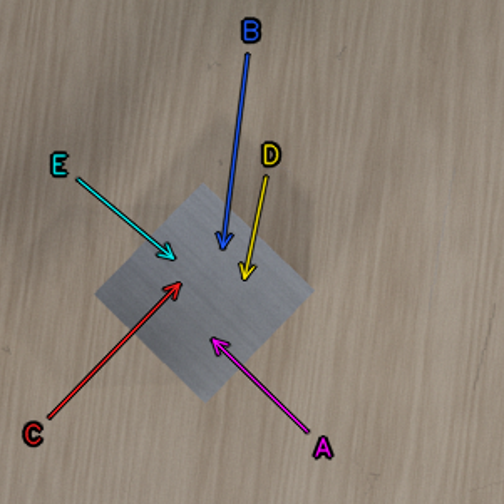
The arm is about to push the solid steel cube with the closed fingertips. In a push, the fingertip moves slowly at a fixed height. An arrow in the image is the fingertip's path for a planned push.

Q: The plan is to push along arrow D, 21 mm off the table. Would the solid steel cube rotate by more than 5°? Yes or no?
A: Yes
